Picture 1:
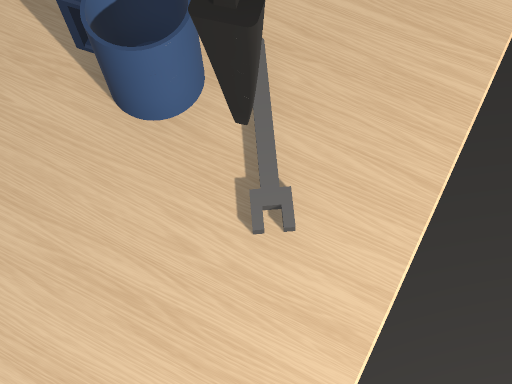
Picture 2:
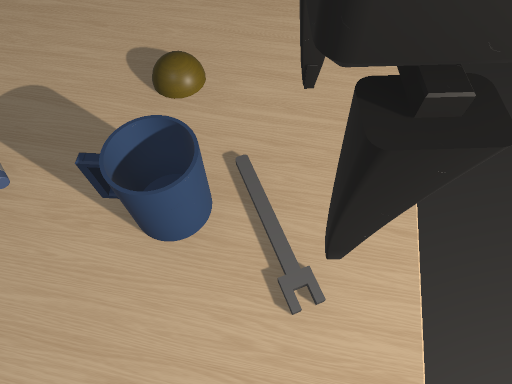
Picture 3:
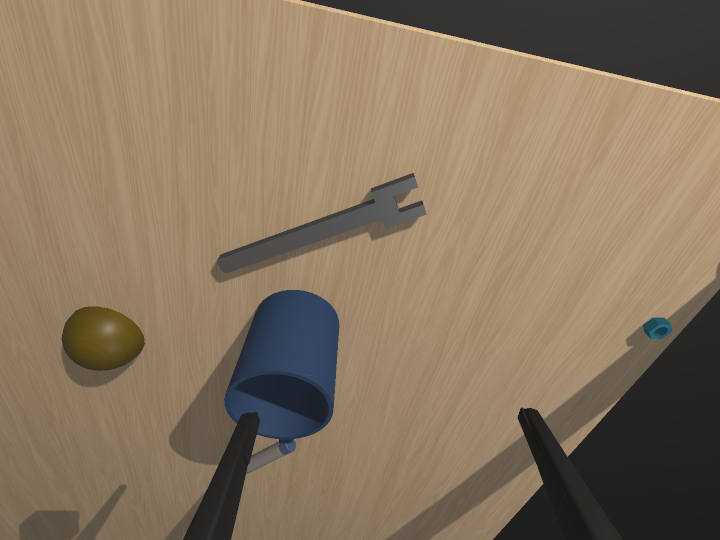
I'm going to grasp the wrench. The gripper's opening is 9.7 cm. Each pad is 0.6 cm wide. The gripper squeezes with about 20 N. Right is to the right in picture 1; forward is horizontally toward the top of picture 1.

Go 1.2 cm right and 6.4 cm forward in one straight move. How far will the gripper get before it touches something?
All the way
